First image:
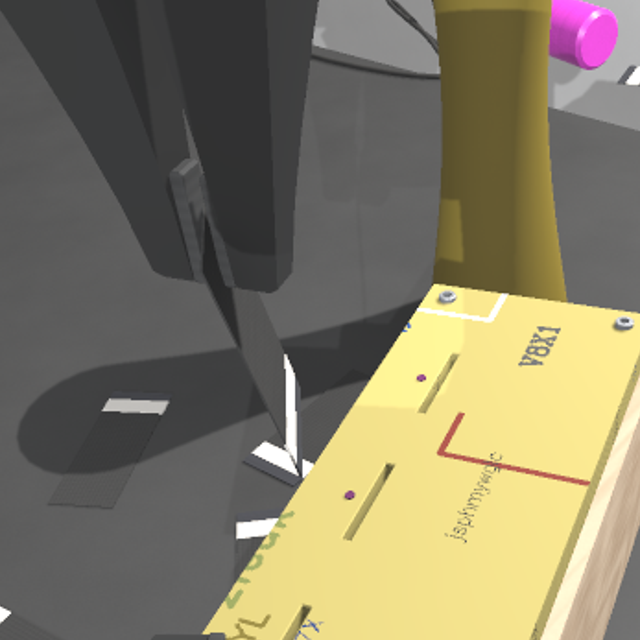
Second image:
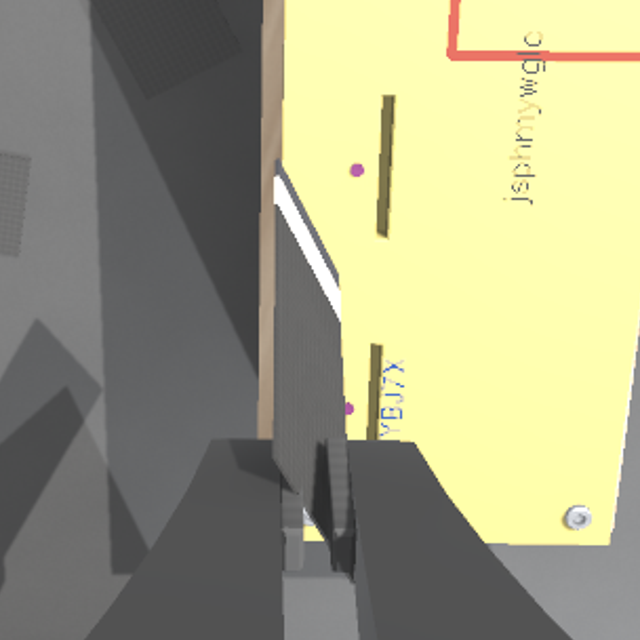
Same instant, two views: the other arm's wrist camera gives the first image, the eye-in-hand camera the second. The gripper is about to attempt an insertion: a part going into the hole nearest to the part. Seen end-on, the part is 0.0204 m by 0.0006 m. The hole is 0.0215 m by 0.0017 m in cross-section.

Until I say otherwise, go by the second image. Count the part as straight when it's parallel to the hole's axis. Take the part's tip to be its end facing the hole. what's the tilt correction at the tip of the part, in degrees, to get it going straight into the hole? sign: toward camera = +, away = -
-15.0°
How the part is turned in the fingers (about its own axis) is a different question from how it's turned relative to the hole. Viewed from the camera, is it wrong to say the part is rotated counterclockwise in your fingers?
No
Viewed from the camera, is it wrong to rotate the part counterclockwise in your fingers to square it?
Yes
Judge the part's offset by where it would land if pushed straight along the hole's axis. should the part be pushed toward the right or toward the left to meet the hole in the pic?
toward the right
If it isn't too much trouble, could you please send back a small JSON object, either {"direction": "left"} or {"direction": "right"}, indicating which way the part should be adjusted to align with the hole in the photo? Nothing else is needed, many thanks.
{"direction": "right"}
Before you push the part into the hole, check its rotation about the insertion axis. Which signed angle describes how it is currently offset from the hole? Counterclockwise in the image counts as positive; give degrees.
+24.5°
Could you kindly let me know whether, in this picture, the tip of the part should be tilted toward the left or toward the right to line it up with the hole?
The tip should be tilted toward the left.
